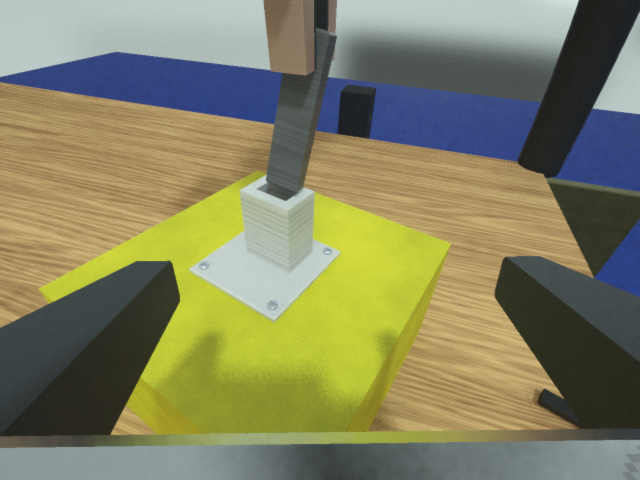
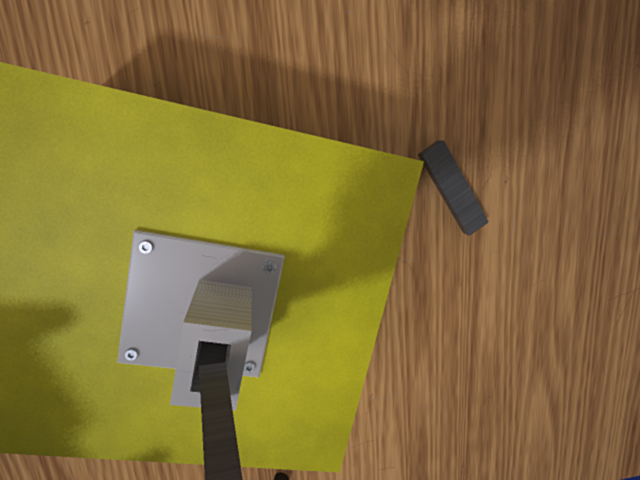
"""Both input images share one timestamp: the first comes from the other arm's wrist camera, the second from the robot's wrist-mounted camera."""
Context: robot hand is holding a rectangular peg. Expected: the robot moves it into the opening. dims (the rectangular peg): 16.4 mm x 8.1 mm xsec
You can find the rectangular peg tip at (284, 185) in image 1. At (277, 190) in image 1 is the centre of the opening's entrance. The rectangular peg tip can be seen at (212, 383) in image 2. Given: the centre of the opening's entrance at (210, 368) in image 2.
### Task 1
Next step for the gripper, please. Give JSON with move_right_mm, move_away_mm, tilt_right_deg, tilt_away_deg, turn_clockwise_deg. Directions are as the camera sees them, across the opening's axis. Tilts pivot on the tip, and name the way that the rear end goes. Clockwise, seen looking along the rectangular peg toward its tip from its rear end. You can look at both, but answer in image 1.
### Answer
{"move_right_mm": -3.4, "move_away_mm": 0.8, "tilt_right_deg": -11, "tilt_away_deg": -4, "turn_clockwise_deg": 11}
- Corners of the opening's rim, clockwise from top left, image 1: (255, 189), (269, 181), (298, 192), (285, 201)
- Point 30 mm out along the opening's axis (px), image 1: (274, 130)
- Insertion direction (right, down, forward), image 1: [-0.04, 0.78, 0.62]
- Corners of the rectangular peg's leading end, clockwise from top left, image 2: (201, 365), (222, 362), (223, 399), (203, 402)
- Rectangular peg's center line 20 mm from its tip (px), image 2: (217, 432)
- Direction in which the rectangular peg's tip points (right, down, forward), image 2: [-0.30, -0.37, 0.88]
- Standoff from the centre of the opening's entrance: 3.3 mm
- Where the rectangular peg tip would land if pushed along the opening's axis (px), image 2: (213, 377)
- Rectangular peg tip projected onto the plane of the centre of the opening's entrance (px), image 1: (284, 191)
